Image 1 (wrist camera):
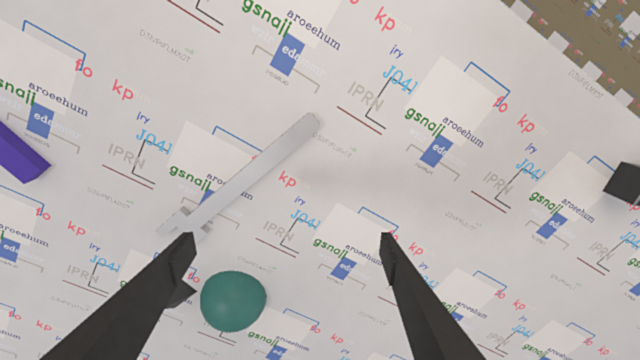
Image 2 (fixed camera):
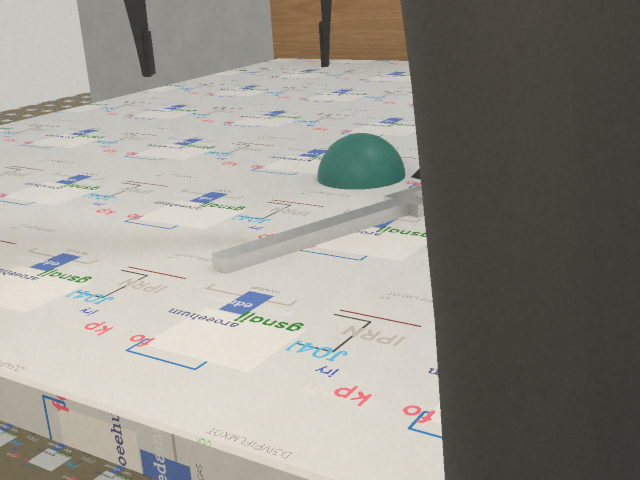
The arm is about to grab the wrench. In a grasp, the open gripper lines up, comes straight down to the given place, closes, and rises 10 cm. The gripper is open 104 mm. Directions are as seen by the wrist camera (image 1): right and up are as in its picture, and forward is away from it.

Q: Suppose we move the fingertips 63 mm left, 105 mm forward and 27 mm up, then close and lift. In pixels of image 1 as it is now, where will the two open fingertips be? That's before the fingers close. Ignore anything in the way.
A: (176, 188) and (289, 188)

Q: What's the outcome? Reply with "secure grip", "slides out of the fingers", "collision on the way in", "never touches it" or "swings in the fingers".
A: secure grip
